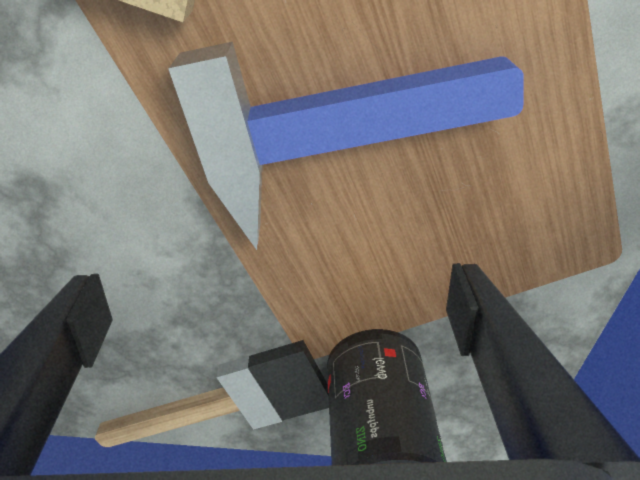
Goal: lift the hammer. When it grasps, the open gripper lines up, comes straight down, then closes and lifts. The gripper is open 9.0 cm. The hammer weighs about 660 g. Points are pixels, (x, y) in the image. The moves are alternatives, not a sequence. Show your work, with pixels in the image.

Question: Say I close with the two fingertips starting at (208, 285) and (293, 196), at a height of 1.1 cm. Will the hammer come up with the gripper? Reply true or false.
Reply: Way in: clear.
The fingers overlap it by 1.9 cm from their tips.
They only catch its edge, so the first finger pushes it aside.
Answer: false

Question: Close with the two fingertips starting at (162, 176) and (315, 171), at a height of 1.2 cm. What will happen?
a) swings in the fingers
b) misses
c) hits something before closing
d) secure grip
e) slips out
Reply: Way in: clear.
The fingers overlap it by 1.8 cm from their tips.
Width at the pads: 2.8 cm
Once gripped, the pads press on it about 10° from head-on.
Weight: about 660 g
Center of mass: (239, 134), 2.6 cm horizontally from the middle of where it's gripped
The pads can hold that.
Answer: d
